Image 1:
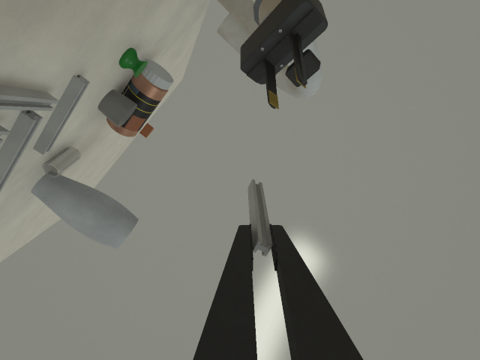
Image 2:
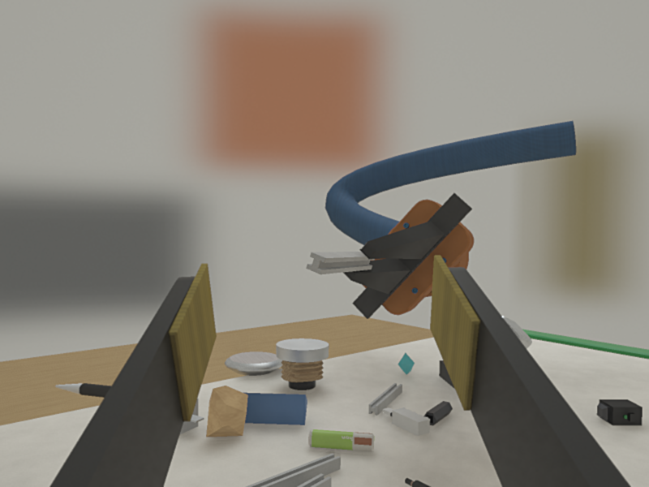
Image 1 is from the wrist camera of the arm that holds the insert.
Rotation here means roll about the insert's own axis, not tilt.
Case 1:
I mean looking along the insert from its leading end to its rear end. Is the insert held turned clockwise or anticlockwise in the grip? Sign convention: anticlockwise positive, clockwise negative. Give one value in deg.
24
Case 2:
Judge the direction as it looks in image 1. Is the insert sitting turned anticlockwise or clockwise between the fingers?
clockwise
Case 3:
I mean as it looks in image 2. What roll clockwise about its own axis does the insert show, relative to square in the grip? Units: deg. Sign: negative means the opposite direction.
-24
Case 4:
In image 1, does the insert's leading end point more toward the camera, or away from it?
away
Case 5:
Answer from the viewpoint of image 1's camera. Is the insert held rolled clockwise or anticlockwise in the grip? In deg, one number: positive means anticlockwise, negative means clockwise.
-24
